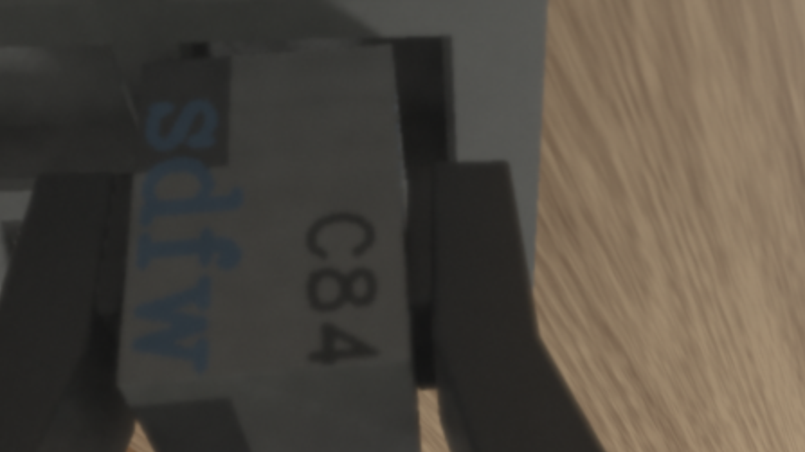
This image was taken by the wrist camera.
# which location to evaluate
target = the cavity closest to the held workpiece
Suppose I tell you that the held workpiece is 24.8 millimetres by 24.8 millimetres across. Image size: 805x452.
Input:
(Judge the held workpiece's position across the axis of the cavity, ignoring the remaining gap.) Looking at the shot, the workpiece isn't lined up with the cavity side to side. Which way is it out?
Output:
Left

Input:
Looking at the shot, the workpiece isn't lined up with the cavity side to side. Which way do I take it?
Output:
Right

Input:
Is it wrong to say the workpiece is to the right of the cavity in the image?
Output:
Yes

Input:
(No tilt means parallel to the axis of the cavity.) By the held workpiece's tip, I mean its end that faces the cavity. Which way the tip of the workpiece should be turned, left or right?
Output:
It should be turned to the right.

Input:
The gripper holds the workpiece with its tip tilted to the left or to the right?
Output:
The tip is tilted to the left.

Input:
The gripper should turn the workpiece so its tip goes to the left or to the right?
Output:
So the tip goes to the right.
